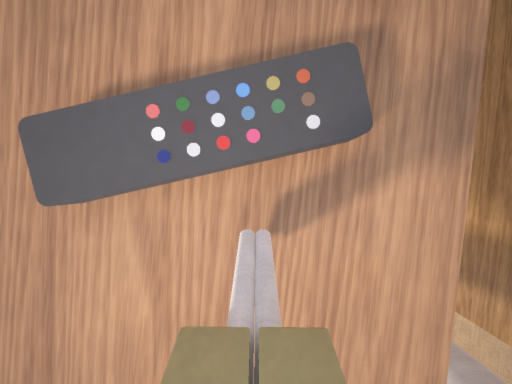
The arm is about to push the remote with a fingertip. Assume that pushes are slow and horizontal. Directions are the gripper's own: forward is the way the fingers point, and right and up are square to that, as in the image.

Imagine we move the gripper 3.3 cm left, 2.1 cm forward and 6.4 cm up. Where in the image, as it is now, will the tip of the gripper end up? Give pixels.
(196, 123)

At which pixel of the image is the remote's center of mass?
(201, 130)

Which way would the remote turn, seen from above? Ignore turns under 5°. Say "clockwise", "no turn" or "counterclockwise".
no turn
